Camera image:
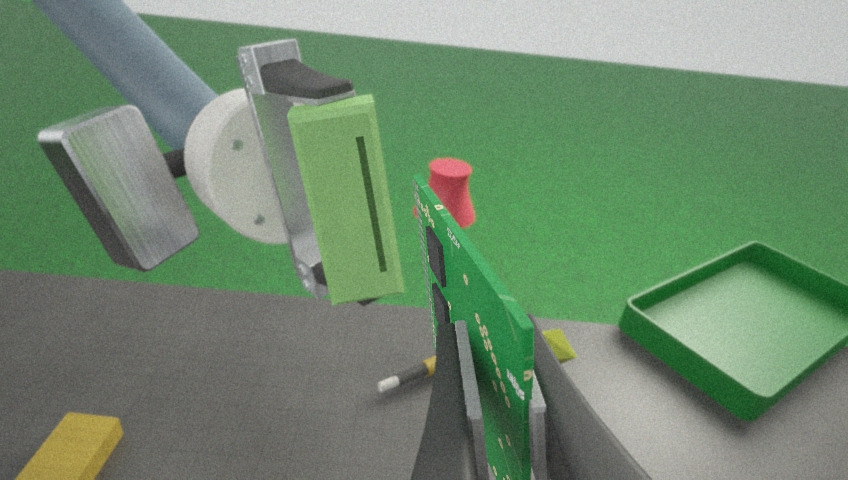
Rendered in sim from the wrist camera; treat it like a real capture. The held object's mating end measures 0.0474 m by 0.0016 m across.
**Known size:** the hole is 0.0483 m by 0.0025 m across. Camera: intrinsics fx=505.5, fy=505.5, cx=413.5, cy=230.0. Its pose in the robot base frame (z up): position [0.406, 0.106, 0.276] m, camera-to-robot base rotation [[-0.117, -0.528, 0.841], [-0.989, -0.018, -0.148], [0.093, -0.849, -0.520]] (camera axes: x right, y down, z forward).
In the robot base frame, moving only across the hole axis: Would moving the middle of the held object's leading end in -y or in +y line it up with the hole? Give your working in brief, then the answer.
Move right ≈ -10.9 mm, along [0.03, -0.97, 0.25]
Move away from the camera ≈ 4.4 mm, along [-0.12, -0.26, -0.96]
y: -10.9 × -0.97 + 4.4 × -0.26 = 9.4 mm
Answer: +y

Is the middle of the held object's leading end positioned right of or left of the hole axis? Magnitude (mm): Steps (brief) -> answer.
Leading end at (426, 267), hole at (372, 208)
Gap along the axis ≈ 52.3 mm
Pushed straight in, it lands at (402, 189)
Its miss has a component of 33.6 px right
Scale that way ≈ 3.08 px/mm
Offset = 33.6 / 3.08 = 10.9 mm
Answer: 10.9 mm right

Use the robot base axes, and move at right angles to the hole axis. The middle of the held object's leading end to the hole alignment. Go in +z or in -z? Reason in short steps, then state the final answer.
Move right ≈ -10.9 mm, along [0.03, -0.97, 0.25]
Move away from the camera ≈ 4.4 mm, along [-0.12, -0.26, -0.96]
z: -10.9 × 0.25 + 4.4 × -0.96 = -6.9 mm
Answer: -z

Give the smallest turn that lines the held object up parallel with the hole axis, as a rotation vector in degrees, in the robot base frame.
[-1, 4, -9]

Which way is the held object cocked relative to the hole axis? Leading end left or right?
Left

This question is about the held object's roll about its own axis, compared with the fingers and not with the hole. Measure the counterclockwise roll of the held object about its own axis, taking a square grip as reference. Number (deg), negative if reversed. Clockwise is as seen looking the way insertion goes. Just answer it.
-1

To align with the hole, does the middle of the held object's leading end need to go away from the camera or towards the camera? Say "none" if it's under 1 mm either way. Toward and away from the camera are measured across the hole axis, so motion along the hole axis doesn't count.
Away

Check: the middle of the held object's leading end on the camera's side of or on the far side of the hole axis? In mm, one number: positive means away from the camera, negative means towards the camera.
-4.4

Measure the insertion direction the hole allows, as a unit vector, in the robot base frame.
[0.99, 0.00, -0.12]

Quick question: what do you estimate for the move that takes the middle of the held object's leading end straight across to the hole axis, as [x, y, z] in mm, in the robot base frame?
[-0.9, 9.4, -7.0]

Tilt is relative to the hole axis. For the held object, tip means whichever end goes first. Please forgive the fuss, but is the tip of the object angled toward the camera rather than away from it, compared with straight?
Yes

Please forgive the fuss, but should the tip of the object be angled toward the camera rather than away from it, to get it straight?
No

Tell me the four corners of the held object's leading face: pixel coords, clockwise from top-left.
(412, 177), (419, 175), (438, 341), (432, 342)

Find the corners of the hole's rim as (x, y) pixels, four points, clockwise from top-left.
(355, 137), (363, 135), (387, 271), (380, 272)

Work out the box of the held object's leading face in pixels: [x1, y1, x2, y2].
[412, 175, 438, 342]

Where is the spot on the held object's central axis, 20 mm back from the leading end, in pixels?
(457, 322)

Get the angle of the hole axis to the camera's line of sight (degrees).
23

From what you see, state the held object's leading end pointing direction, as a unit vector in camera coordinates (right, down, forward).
[-0.28, -0.47, 0.84]

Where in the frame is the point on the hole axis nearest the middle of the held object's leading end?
(384, 293)
